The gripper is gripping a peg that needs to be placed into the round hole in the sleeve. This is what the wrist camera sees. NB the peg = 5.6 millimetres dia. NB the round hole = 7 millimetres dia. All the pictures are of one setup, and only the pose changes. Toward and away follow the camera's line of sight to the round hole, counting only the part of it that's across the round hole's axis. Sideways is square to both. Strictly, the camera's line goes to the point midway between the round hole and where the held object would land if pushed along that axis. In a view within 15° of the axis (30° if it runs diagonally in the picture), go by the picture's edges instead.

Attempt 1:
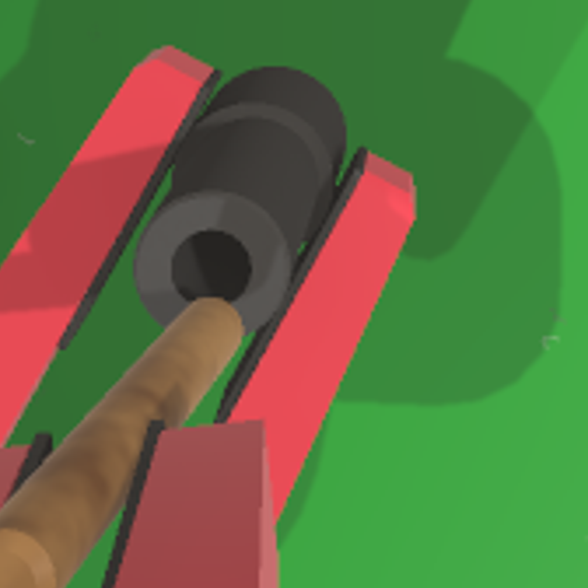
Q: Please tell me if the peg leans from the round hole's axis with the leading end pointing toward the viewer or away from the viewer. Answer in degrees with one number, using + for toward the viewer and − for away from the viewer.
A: -5

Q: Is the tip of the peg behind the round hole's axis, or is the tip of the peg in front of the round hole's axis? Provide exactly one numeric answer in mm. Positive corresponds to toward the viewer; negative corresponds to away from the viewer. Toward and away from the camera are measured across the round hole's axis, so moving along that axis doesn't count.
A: -3.5

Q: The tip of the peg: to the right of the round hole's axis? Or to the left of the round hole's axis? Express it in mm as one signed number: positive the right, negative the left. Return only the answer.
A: 2.1
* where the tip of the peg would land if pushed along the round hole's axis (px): [217, 315]
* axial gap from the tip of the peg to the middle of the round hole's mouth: 2.7 mm

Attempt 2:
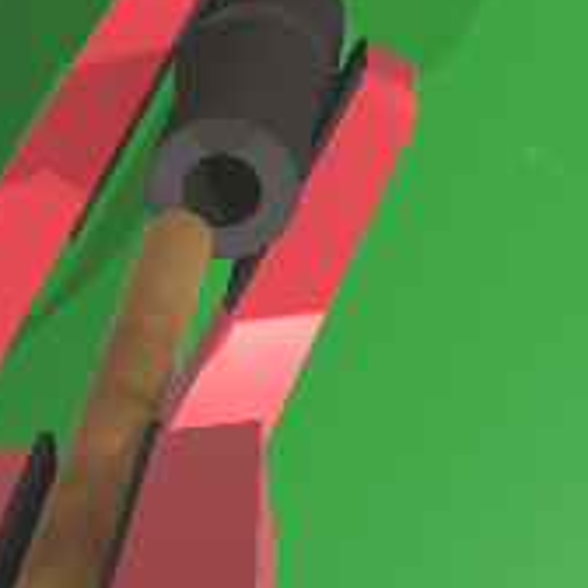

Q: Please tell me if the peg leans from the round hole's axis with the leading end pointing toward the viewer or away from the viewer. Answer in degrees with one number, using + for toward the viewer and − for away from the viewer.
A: 2

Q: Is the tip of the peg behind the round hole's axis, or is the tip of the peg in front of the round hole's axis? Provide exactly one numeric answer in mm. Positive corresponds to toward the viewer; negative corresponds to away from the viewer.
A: -1.8

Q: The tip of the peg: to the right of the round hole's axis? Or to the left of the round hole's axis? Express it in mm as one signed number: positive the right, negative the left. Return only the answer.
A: -2.3
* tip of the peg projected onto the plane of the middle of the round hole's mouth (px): [190, 202]
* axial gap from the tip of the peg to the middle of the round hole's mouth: 5.6 mm

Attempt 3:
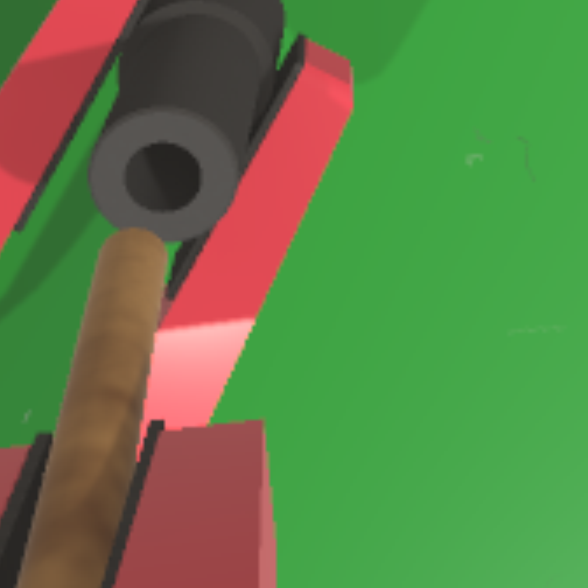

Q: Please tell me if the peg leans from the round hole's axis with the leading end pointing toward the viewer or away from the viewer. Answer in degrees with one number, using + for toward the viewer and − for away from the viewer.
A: -2

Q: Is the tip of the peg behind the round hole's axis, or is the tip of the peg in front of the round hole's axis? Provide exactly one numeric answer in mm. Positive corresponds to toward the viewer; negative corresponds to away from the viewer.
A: -1.4

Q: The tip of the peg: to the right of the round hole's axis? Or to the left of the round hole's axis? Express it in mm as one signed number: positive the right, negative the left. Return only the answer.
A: -0.4
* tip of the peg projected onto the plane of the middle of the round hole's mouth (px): [154, 190]
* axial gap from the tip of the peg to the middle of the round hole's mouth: 11.4 mm

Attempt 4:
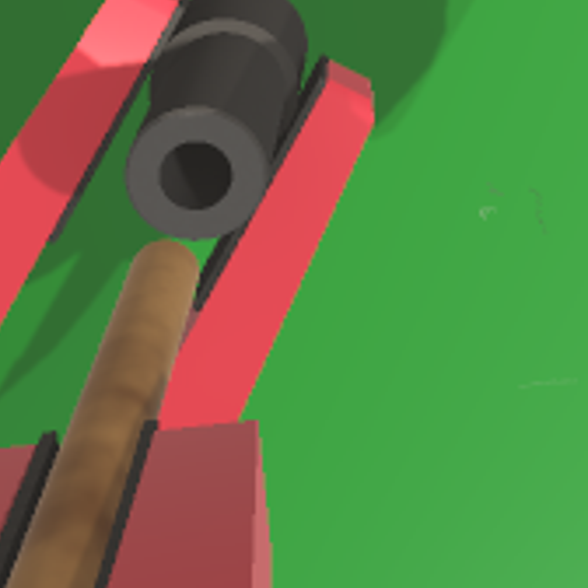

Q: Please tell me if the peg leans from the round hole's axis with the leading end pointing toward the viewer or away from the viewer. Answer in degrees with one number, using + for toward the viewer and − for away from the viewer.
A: 0

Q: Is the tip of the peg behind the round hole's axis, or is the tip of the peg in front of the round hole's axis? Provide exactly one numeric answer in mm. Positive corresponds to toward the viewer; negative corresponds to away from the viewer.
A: -0.6
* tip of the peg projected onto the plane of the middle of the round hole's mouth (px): [194, 182]
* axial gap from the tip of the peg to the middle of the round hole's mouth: 17.7 mm

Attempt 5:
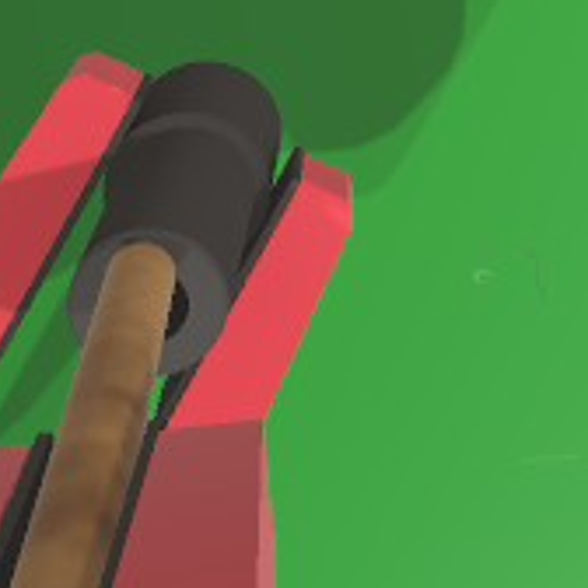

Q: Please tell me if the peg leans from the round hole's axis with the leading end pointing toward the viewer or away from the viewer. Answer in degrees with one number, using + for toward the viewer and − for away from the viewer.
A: -1

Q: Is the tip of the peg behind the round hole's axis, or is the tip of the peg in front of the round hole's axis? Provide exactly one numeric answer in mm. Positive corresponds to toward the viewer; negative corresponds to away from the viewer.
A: 3.4

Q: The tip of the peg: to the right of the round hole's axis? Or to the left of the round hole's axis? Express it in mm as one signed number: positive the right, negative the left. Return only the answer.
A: -1.4
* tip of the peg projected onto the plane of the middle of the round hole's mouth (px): [144, 265]
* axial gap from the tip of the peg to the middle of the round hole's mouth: 1.0 mm

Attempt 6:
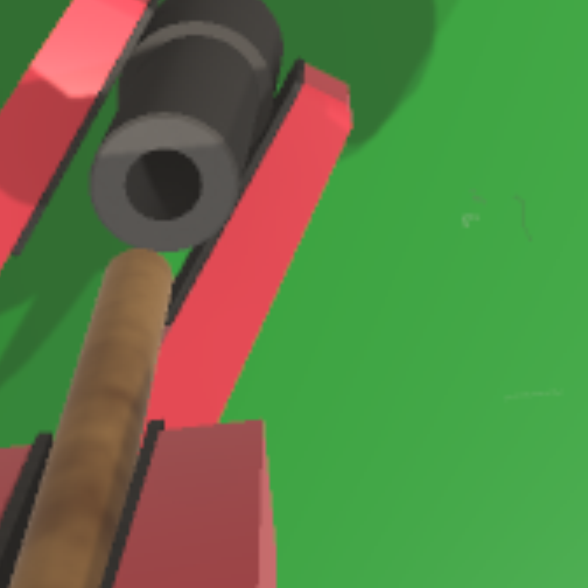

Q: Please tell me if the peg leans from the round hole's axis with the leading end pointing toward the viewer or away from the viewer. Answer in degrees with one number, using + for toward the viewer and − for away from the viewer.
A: -2

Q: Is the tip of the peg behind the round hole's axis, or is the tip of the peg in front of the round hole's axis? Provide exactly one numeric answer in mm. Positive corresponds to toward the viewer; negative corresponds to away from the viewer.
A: -3.0
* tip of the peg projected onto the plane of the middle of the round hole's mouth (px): [160, 216]
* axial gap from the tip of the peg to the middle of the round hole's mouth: 11.8 mm

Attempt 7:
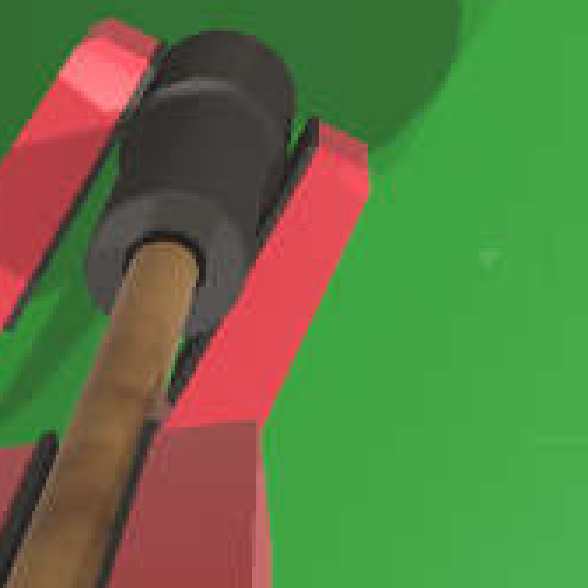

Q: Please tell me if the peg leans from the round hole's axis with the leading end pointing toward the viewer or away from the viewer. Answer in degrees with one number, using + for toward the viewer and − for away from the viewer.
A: 0

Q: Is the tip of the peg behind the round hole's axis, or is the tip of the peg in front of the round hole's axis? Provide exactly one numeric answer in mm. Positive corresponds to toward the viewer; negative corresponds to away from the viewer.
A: 0.0

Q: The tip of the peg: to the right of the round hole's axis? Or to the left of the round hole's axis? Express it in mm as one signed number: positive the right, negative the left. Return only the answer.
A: 0.0
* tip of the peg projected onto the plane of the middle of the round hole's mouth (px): [165, 267]
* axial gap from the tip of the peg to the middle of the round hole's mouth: 0.2 mm

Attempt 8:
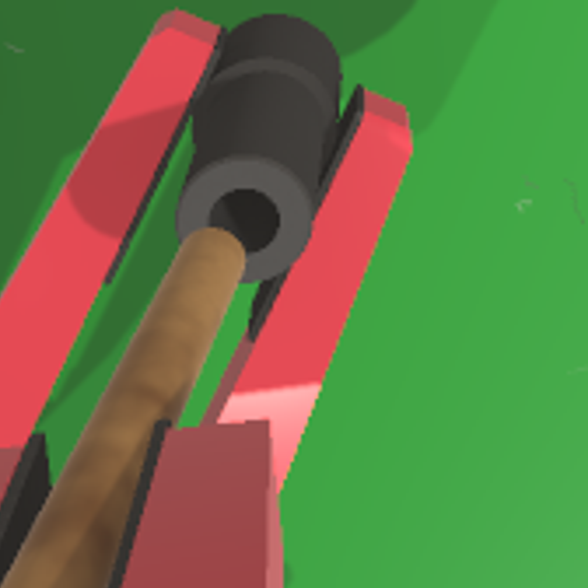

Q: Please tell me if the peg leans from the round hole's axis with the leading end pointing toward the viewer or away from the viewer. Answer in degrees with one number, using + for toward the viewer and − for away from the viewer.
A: 3

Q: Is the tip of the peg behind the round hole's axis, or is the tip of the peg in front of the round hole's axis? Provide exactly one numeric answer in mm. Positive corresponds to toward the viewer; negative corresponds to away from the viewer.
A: 6.7

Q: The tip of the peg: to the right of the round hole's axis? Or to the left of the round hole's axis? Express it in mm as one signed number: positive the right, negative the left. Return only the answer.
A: -1.9
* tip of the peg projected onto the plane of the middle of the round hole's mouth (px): [239, 154]
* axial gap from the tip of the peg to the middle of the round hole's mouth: 20.5 mm
